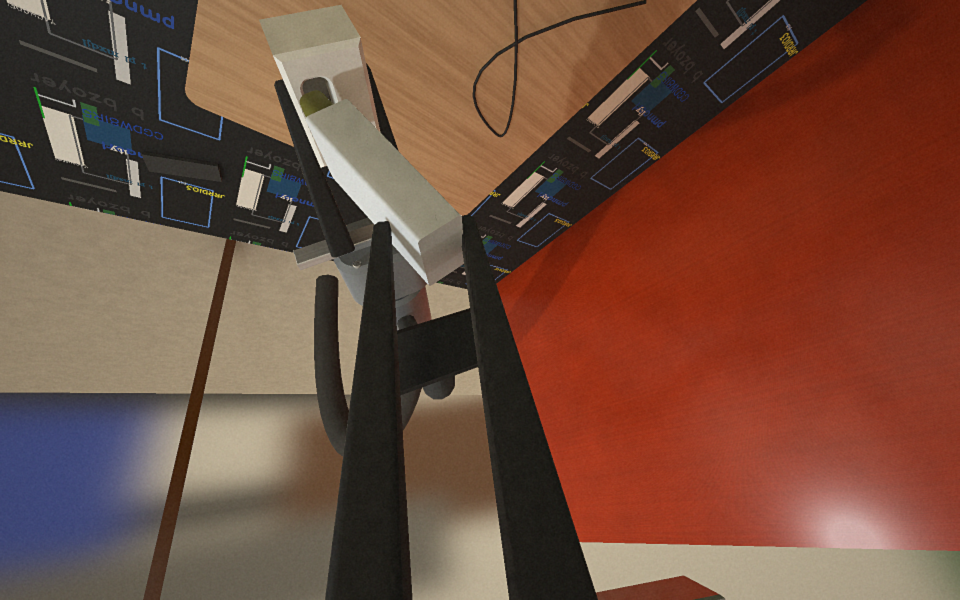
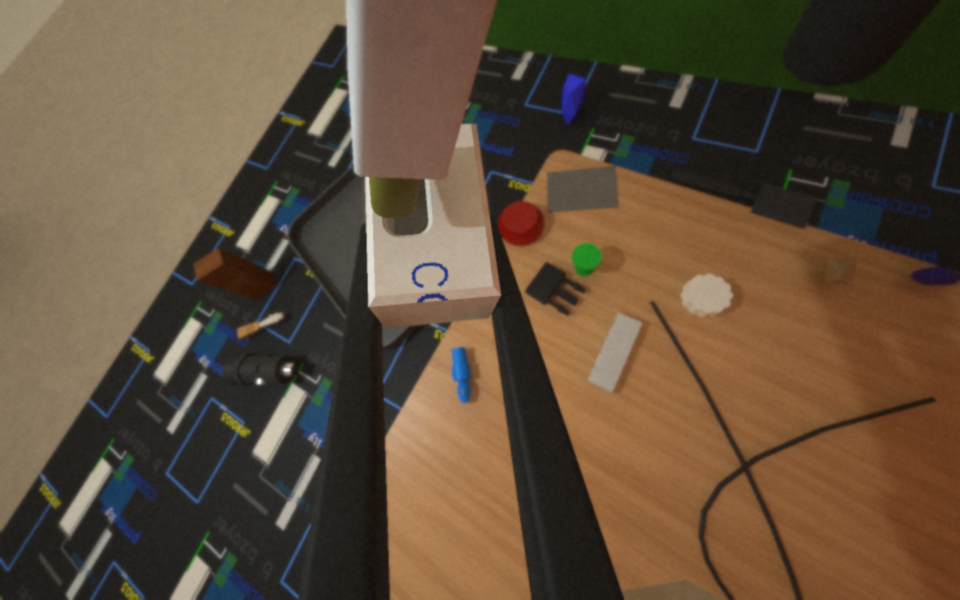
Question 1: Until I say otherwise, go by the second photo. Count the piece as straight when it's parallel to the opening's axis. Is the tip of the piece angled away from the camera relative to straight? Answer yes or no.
no
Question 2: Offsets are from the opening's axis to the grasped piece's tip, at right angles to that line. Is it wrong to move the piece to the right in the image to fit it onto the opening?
No
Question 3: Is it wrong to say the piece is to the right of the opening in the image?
Yes
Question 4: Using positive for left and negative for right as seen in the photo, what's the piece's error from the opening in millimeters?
+3.0 mm
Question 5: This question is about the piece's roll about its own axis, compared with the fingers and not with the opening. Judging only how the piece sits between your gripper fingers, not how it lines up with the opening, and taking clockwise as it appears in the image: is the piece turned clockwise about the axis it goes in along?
No
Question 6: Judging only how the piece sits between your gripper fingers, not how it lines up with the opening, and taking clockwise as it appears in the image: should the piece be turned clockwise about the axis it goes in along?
Yes
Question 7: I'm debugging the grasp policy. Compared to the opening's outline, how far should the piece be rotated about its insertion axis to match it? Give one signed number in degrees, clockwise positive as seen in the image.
3°
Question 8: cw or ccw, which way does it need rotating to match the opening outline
cw
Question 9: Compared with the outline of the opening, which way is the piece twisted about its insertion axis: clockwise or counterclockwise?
It's twisted counterclockwise.
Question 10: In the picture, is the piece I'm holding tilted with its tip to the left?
Yes
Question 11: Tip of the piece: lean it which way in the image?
Right
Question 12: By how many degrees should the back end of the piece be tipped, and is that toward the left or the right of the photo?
13°, toward the left.
